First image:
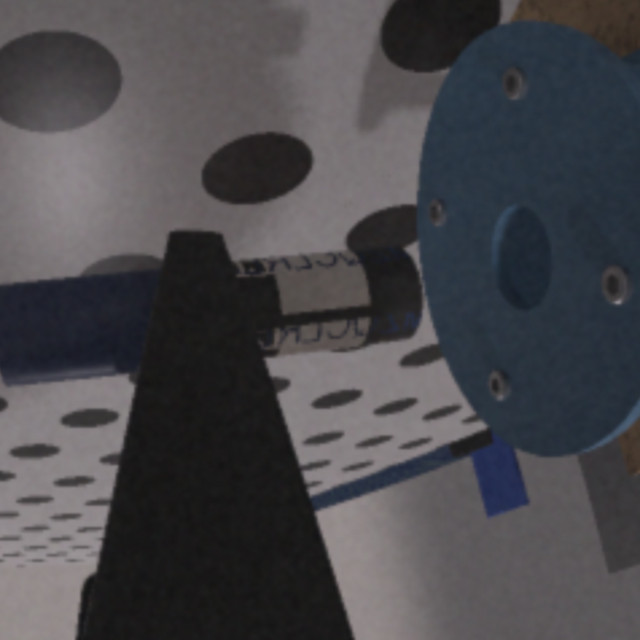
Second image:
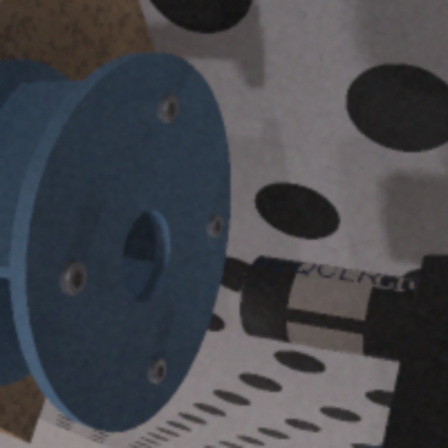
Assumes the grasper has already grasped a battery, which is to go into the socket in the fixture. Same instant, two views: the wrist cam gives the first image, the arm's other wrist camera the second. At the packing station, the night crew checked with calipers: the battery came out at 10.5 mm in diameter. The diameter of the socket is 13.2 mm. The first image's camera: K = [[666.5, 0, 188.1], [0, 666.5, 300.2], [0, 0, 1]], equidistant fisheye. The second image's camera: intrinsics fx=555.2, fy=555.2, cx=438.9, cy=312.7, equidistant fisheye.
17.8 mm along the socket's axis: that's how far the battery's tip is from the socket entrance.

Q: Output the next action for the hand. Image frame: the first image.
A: Shift the battery 3 mm up in the image and 2 mm away from the camera. Then push it straight in.
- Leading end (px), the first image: [403, 292]
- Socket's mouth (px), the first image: [520, 257]
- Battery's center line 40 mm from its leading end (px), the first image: [37, 332]
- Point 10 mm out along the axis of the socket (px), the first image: [453, 264]
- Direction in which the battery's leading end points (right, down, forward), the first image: [0.99, -0.10, 0.12]
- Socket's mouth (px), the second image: [147, 256]
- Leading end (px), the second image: [253, 295]
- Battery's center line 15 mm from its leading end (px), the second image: [365, 314]
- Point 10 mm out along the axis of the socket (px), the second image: [208, 266]
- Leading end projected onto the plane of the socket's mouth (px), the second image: [139, 275]
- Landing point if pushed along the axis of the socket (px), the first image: [529, 278]
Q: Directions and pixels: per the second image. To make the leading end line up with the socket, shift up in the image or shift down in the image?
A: Up
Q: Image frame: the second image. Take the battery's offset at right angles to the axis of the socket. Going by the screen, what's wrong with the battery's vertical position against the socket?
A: It's low
